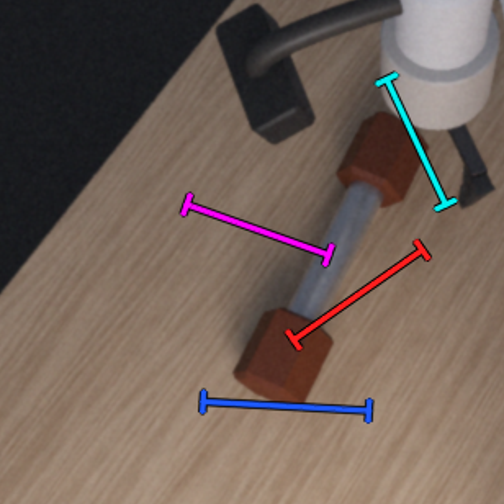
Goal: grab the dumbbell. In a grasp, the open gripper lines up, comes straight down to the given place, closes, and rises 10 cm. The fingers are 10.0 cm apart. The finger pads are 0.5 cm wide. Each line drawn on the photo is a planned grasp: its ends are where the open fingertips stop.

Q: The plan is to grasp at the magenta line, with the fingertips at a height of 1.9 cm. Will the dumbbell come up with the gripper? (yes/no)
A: no
